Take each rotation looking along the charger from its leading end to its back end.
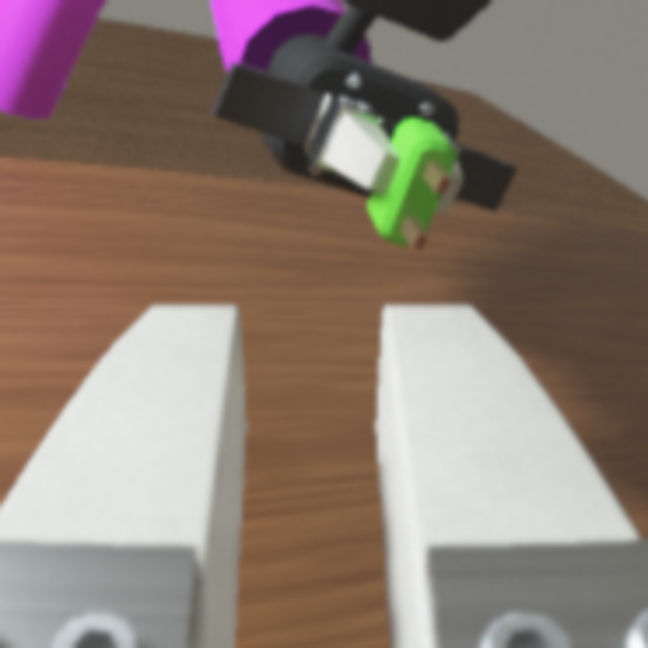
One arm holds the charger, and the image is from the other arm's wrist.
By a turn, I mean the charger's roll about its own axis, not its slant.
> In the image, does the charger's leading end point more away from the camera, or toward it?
Toward
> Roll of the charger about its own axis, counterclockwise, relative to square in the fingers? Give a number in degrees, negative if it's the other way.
5
